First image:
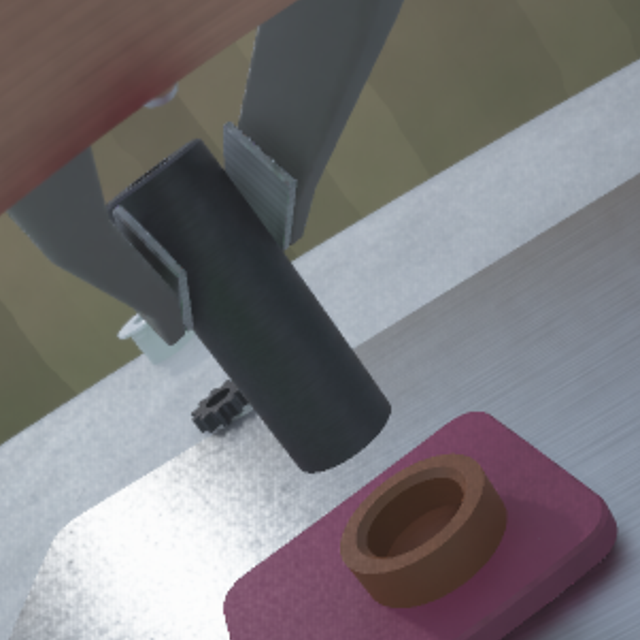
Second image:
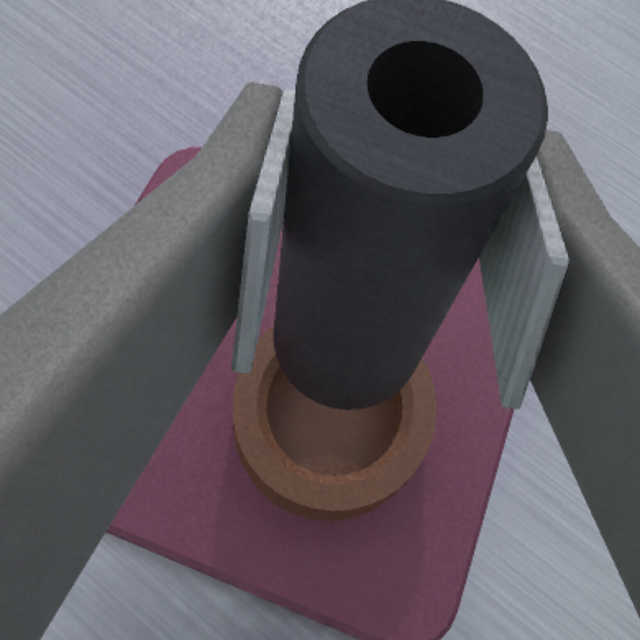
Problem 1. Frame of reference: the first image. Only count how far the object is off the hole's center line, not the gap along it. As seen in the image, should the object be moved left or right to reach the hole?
Right
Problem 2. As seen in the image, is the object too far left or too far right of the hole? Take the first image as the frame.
Too far left
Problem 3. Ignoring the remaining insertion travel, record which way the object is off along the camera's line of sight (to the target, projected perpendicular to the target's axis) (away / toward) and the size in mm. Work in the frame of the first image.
Away, 4.0 mm
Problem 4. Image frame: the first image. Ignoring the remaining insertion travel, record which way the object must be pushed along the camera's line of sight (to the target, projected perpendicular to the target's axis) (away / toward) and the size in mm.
Toward, 4.0 mm
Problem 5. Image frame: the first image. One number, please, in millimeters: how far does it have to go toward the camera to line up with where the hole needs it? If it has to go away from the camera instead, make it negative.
+4.0 mm
